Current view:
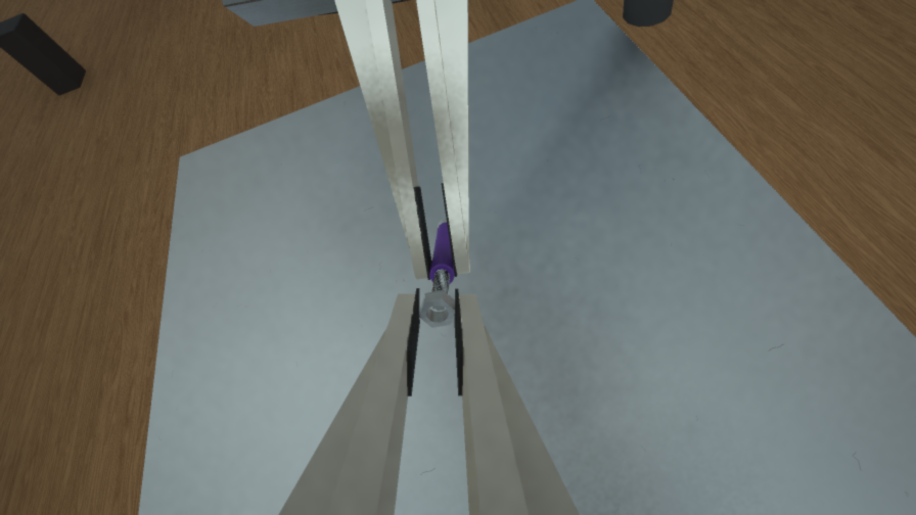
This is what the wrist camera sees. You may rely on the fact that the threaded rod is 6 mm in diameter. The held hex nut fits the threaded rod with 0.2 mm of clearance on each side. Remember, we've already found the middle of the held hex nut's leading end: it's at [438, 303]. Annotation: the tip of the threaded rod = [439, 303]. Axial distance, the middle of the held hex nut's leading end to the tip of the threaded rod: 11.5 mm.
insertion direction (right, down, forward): [0.01, -0.38, 0.93]
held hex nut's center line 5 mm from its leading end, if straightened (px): [437, 311]
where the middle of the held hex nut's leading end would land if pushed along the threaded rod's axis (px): [440, 286]
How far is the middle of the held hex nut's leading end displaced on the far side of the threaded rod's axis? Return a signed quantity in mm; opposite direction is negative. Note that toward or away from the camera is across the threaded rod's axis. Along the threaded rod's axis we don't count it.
-6
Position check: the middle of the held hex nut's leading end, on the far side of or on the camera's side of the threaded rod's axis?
camera's side
